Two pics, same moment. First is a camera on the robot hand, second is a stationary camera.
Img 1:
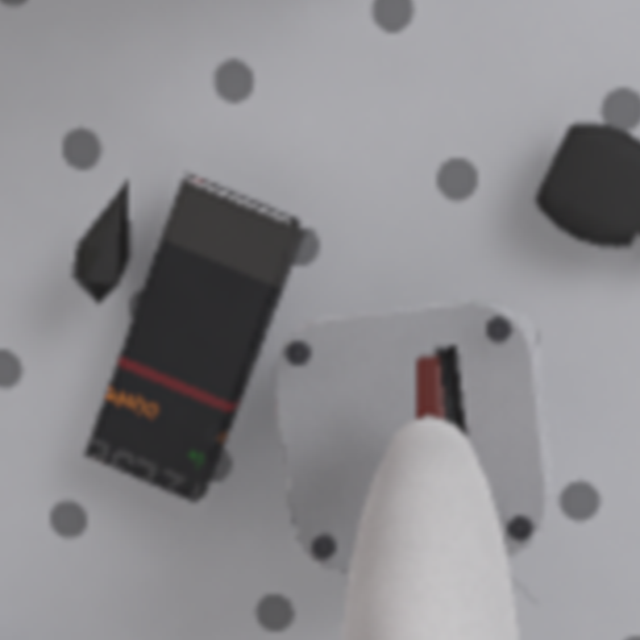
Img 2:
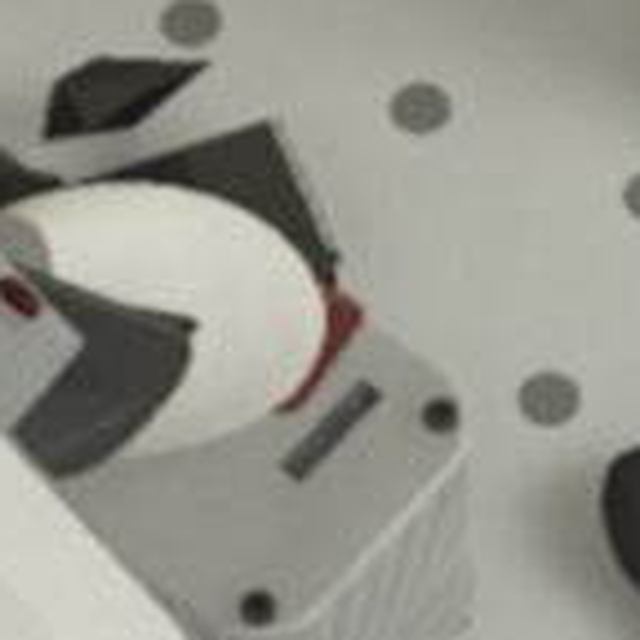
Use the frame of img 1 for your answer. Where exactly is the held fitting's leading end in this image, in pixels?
(431, 386)
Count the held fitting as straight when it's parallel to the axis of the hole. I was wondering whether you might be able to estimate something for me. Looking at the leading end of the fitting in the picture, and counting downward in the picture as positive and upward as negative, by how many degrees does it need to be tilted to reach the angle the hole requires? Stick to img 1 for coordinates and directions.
+32.8°
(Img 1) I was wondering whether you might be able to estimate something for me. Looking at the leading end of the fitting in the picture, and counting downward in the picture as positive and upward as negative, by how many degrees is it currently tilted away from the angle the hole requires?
-32.8°
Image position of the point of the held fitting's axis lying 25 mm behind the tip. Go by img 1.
(431, 490)
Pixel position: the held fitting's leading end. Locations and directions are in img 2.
(327, 354)
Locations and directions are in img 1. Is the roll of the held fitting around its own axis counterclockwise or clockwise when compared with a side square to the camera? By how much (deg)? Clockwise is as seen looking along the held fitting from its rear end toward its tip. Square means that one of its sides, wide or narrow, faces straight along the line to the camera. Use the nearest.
Counterclockwise, 5.2°
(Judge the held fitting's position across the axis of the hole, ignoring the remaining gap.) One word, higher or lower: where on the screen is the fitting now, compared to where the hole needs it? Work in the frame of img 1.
higher
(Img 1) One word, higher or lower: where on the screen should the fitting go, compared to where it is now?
lower
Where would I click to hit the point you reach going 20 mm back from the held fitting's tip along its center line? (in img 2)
(262, 344)
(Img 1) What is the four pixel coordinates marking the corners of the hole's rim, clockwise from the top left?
(434, 347), (457, 344), (467, 439), (445, 441)
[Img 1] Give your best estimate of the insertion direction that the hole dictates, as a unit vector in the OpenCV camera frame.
[0.11, -0.17, 0.98]
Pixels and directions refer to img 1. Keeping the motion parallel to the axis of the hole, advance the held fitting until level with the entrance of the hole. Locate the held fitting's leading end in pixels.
(440, 381)
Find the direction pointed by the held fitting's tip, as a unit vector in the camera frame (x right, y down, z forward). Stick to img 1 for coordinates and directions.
[0.00, -0.67, 0.74]
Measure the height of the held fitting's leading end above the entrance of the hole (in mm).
12.9 mm
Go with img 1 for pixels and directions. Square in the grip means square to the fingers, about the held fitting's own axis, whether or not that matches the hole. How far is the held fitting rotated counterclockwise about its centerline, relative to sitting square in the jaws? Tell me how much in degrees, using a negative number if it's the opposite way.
6.9
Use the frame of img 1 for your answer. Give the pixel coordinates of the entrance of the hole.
(451, 393)
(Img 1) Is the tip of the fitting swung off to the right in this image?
No.
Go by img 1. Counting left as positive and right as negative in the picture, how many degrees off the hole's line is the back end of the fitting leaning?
-5.0°
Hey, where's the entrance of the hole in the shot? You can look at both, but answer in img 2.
(330, 430)
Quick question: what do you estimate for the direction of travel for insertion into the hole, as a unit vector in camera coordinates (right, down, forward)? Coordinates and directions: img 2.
[-0.01, 0.42, 0.91]
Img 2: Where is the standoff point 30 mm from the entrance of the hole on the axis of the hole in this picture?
(318, 298)
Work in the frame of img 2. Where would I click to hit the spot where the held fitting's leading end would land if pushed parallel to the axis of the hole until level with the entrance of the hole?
(332, 410)
